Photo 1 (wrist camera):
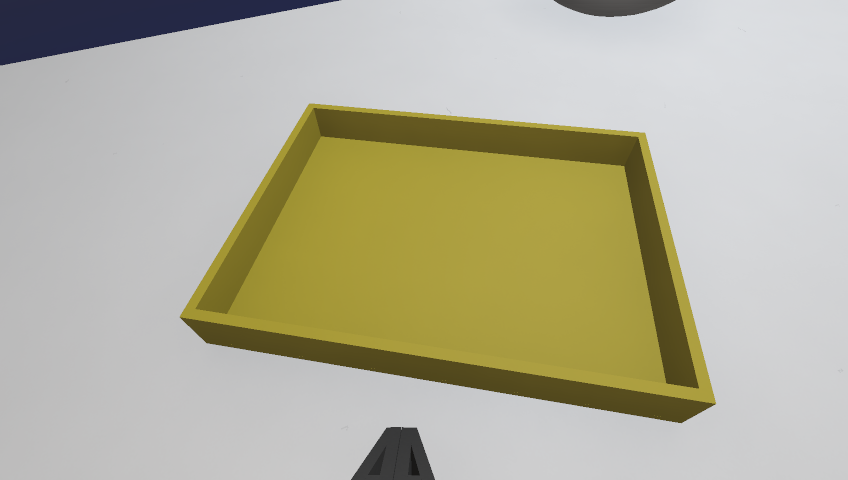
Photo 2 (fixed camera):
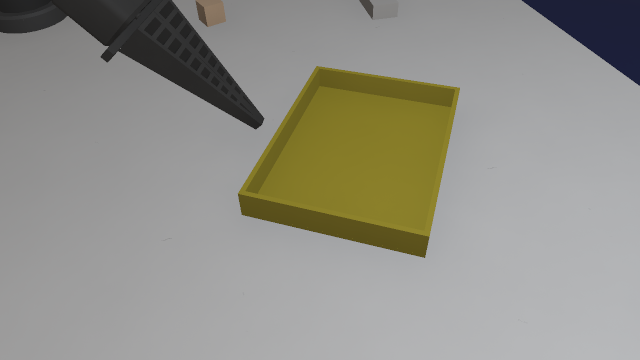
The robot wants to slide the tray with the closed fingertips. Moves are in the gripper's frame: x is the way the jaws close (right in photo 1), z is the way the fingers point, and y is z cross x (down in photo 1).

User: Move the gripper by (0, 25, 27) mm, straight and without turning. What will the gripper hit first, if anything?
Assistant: The table

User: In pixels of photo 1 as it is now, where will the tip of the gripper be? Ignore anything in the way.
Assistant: (407, 461)

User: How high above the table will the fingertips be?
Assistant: -26 mm

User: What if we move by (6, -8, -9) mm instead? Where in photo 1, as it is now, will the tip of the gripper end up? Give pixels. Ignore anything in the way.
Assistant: (419, 429)

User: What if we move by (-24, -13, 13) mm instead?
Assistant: (336, 381)
